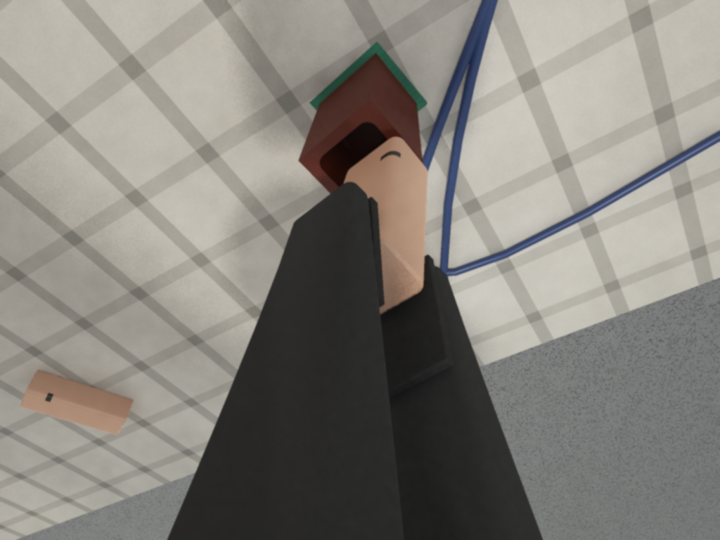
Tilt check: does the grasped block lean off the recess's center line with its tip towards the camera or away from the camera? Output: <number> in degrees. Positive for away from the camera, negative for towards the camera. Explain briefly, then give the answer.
If it were straight, the grasped block would be seen about 25° from end-on
It's seen about 24° from end-on
Its rear end leans 25 - 24 = 1° towards the camera, so its tip points away from the camera
Final answer: 1
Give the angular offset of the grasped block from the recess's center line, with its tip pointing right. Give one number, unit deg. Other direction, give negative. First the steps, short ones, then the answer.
Tip at [387, 173]
20 mm back along its center line: [381, 205]
If it were straight, that would be at [386, 206]
The difference has a component of 5.1 px left
At about 3.83 px/mm, that's 5.1 / 3.83 = 1.3 mm
Its rear end leans asin(1.3 / 20) = 4° that way, so its tip points right
Final answer: 4
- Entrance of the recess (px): [359, 161]
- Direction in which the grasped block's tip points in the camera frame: [0.13, -0.56, 0.82]
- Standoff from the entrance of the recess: 7.0 mm
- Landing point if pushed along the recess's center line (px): [387, 163]
